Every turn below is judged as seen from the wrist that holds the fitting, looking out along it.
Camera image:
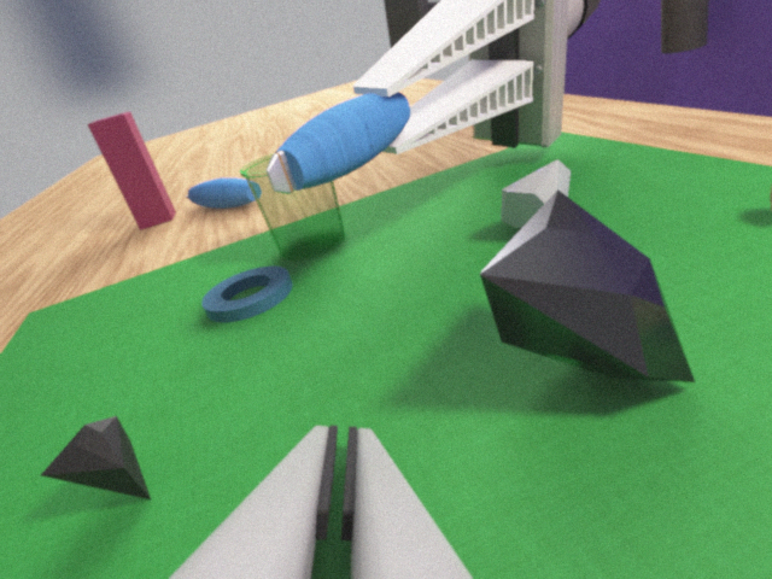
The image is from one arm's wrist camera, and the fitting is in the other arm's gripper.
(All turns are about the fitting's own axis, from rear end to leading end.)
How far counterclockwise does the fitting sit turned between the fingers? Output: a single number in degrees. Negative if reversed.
-9
